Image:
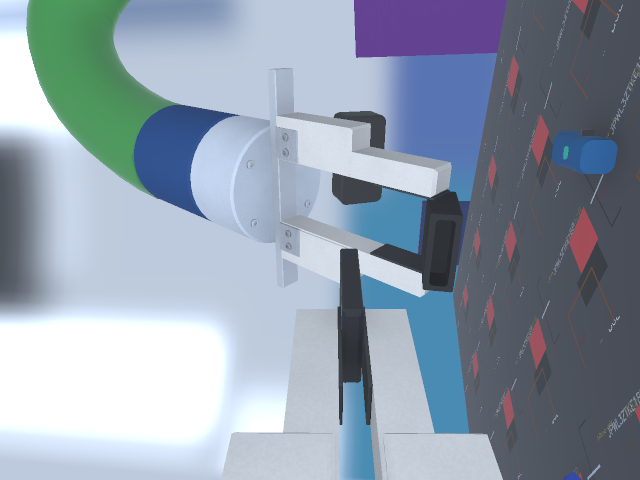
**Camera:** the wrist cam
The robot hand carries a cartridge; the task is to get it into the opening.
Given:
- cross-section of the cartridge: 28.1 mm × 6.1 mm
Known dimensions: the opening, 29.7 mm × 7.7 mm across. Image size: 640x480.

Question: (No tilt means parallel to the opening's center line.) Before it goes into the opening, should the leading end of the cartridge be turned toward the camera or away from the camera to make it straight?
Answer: away

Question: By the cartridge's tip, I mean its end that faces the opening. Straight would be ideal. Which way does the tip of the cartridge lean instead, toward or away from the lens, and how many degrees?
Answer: Toward the lens, 5°

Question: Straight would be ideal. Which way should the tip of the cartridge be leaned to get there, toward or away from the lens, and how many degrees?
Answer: Away from the lens, 5°

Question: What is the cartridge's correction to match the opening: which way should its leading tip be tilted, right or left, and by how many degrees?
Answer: Right, 9 degrees

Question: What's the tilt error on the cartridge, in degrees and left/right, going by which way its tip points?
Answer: 9° left

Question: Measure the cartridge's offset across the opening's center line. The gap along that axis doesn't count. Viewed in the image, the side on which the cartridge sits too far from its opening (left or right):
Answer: Left

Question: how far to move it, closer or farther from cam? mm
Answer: farther, 1.2 mm

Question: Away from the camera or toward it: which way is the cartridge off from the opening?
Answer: toward
